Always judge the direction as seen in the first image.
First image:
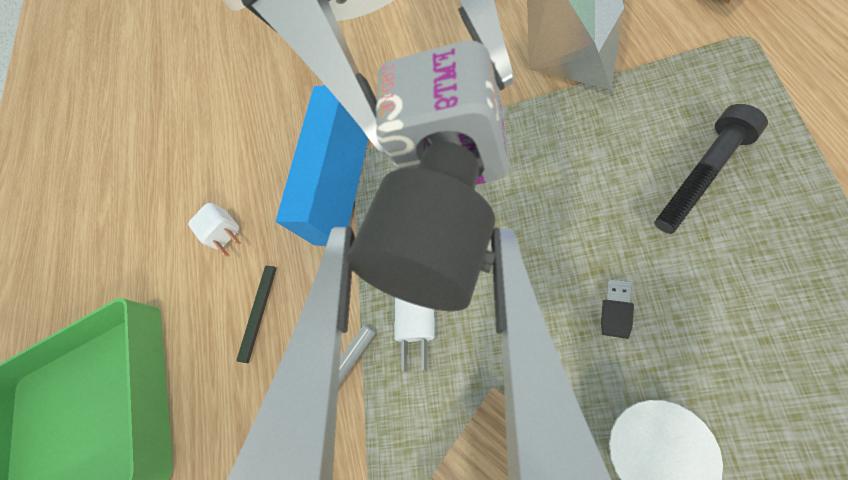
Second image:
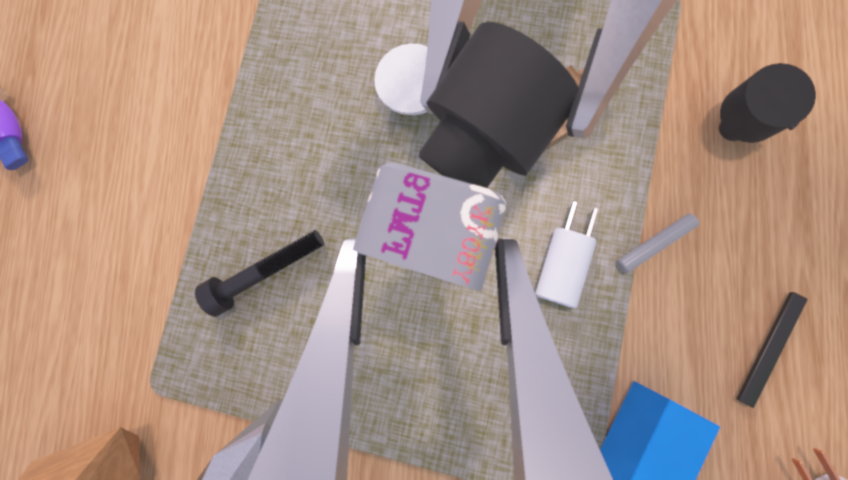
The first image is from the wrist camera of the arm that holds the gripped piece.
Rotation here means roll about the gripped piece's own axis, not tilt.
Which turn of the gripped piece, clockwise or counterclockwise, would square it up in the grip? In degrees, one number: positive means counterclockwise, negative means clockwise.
0
